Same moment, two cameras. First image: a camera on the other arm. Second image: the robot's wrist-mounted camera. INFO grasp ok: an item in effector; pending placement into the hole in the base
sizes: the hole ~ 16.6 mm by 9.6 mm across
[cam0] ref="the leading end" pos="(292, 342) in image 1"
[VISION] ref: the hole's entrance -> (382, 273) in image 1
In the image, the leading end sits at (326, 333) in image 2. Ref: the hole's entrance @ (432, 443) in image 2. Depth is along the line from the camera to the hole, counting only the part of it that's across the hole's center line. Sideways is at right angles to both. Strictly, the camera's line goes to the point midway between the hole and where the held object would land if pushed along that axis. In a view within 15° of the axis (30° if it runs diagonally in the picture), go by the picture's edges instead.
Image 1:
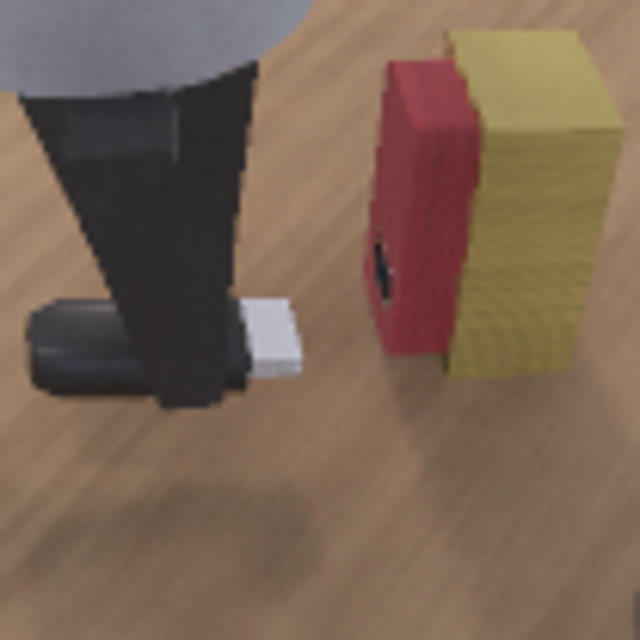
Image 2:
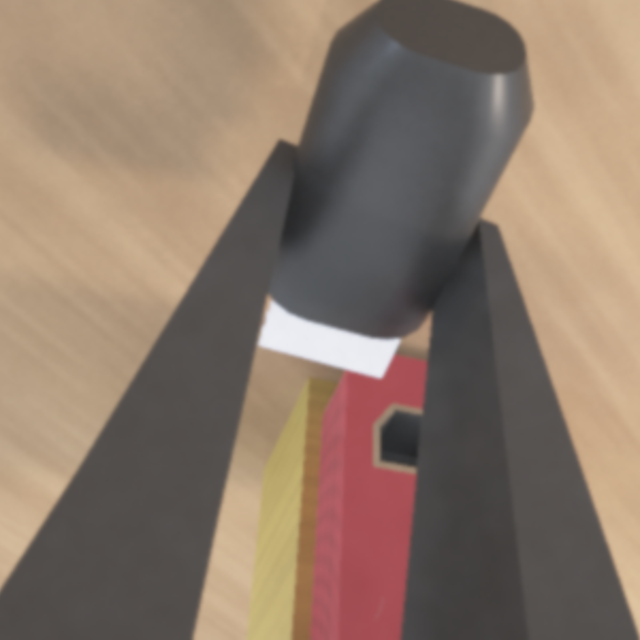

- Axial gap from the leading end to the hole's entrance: 23.1 mm

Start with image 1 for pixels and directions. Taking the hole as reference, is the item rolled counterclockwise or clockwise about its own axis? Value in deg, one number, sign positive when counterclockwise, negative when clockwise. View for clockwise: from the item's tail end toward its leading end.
-6
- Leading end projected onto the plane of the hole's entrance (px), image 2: (276, 436)
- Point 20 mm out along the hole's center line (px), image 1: (289, 278)
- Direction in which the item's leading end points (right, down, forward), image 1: [0.93, -0.02, 0.36]

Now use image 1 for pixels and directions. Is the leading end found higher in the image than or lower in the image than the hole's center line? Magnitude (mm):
13.2 mm lower

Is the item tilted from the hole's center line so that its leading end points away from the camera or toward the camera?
Away

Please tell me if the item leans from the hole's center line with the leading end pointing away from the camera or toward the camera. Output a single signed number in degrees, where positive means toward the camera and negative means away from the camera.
-7
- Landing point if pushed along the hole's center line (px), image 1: (405, 335)
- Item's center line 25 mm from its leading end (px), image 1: (168, 346)
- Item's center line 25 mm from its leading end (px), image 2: (377, 211)

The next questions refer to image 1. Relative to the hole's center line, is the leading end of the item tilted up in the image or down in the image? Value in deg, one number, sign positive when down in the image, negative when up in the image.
+2

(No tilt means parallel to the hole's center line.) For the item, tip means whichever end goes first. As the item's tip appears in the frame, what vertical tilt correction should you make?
Tip tilted up

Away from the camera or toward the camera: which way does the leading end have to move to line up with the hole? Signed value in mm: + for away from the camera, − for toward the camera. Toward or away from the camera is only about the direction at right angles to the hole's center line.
+20.0
